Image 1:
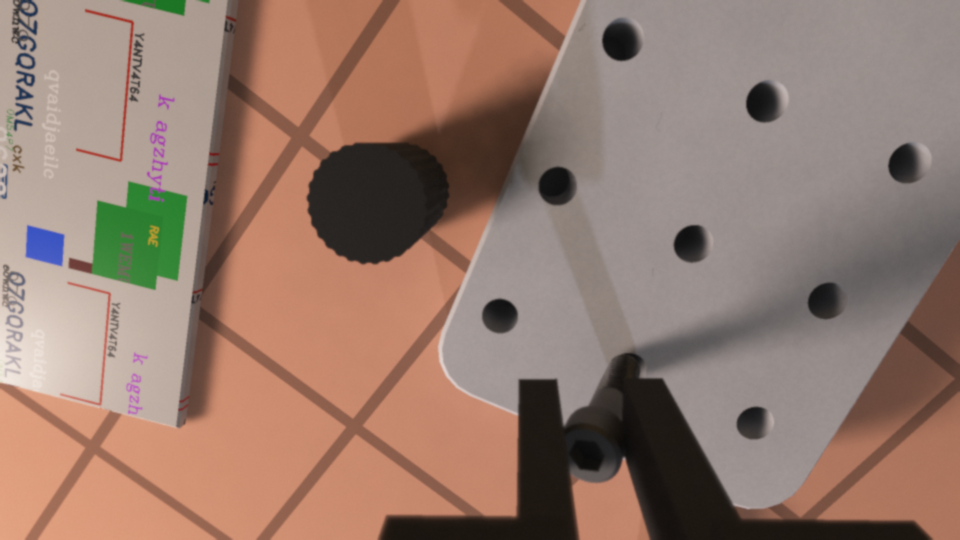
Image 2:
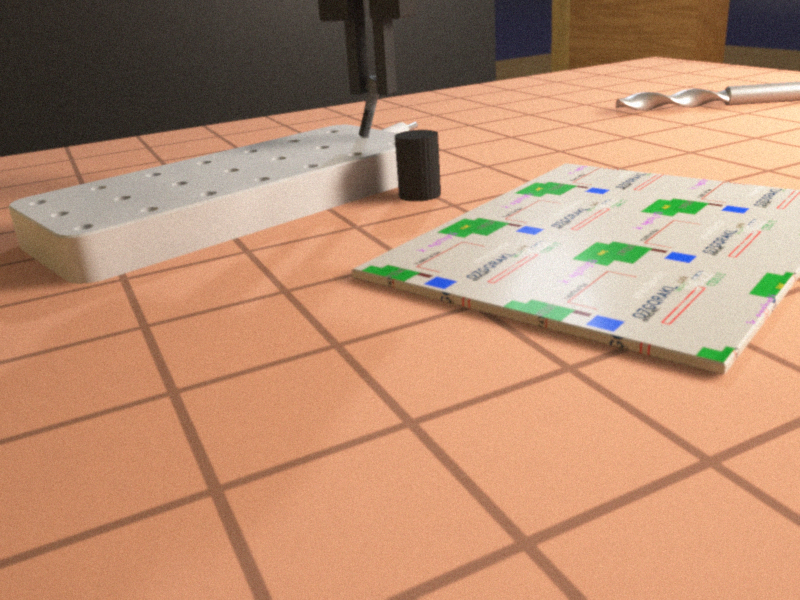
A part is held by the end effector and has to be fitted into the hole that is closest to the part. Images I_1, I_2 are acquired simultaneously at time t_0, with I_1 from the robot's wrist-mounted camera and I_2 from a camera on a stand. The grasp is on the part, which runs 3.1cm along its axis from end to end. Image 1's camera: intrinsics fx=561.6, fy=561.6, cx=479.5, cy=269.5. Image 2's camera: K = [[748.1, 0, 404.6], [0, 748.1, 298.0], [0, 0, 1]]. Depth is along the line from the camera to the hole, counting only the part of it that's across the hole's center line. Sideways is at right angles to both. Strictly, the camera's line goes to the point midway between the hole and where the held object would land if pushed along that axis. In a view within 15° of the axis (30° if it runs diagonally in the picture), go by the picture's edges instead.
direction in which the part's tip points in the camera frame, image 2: [-0.25, 0.83, 0.50]
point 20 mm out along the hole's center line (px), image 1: (651, 420)
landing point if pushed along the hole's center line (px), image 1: (623, 366)
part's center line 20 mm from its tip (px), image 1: (603, 418)

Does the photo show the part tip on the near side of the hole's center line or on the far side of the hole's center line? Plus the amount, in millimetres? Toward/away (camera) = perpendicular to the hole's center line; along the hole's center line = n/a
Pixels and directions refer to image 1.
near side, 1.0 mm

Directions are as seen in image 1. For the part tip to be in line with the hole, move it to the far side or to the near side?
far side

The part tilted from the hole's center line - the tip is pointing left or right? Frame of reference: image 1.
right

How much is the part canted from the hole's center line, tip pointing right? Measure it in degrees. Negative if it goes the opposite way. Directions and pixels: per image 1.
18
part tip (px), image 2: (363, 135)
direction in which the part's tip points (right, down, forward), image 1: [0.40, -0.24, 0.89]
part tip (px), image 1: (624, 368)
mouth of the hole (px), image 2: (362, 137)
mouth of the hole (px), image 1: (628, 369)
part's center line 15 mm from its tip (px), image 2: (369, 108)
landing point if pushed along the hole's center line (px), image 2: (363, 137)
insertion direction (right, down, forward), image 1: [0.07, -0.22, 0.97]

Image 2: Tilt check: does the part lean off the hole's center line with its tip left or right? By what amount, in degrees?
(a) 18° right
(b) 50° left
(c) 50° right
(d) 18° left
d

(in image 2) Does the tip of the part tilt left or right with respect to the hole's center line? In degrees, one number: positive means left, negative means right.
18
